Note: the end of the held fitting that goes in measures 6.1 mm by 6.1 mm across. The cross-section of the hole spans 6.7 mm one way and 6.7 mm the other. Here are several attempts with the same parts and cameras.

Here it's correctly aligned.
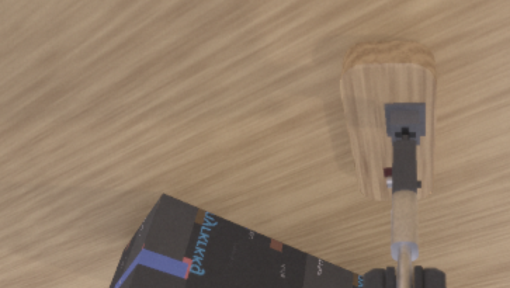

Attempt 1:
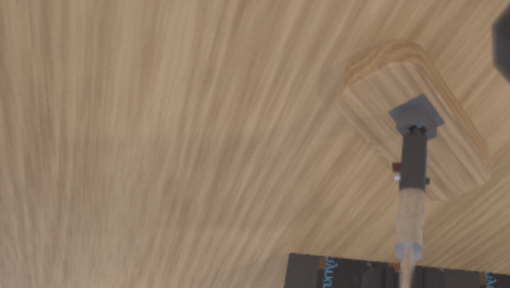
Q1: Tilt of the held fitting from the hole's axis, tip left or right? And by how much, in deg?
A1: 3 degrees right

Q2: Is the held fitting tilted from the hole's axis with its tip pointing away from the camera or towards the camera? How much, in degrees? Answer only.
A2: 4 degrees towards

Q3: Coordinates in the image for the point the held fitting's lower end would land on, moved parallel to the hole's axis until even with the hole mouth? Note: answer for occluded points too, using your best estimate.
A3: (416, 133)

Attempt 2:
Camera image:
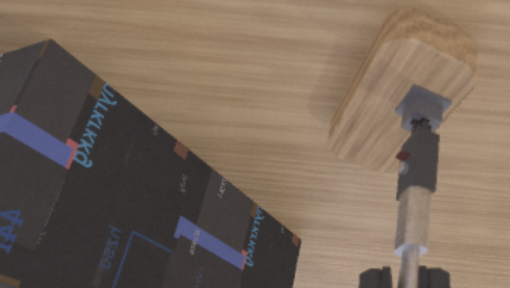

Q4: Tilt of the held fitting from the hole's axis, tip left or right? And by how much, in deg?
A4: 0 degrees

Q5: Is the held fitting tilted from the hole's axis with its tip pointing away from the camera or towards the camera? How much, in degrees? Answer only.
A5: 0 degrees

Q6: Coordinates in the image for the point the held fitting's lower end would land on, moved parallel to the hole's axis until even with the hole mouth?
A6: (421, 125)

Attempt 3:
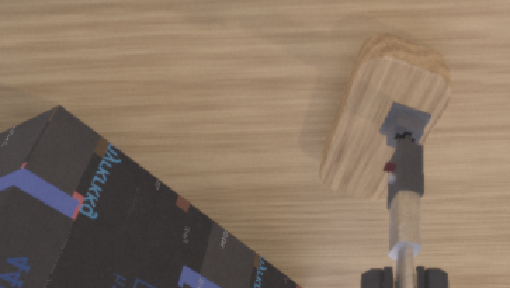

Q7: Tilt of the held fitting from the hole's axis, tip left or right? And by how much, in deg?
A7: 0 degrees

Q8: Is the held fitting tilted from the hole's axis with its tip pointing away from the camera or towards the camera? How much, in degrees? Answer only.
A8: 0 degrees

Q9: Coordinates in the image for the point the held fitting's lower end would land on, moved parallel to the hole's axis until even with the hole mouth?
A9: (405, 139)

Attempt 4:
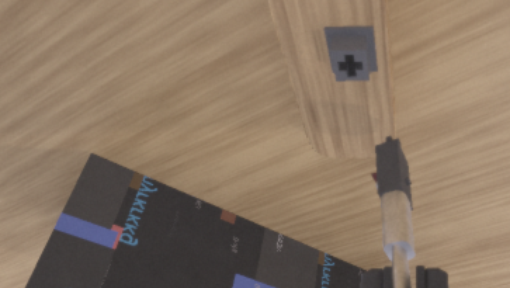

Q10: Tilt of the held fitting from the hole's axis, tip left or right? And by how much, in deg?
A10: 4 degrees left

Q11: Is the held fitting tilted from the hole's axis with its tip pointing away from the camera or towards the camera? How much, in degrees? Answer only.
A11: 1 degree away

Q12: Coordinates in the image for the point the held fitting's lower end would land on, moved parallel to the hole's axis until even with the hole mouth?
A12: (391, 141)

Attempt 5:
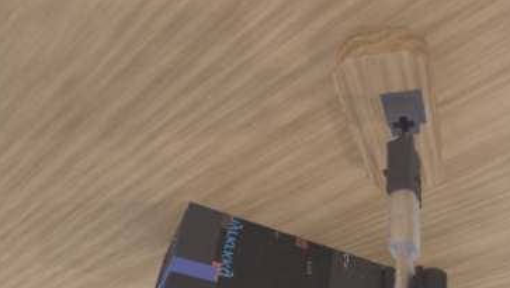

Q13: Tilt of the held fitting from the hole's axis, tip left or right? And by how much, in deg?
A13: 0 degrees

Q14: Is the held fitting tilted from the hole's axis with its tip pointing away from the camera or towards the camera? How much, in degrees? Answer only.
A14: 0 degrees

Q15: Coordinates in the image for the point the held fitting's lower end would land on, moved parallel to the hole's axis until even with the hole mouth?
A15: (404, 128)

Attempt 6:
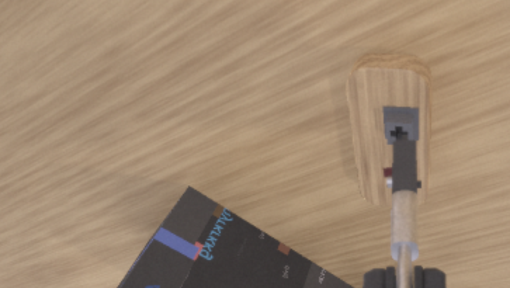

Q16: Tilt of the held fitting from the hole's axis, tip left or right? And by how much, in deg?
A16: 9 degrees left

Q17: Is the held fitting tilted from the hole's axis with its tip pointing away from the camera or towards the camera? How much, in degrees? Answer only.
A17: 8 degrees towards

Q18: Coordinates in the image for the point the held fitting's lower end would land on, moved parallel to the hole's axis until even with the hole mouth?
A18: (412, 109)

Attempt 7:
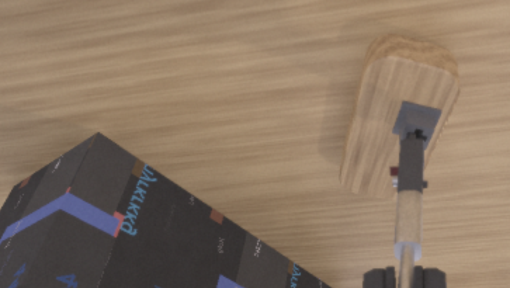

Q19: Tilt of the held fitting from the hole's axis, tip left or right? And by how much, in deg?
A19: 2 degrees right

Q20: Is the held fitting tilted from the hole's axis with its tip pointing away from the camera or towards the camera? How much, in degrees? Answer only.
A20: 1 degree towards

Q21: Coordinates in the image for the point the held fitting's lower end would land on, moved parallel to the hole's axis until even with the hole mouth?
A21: (413, 136)
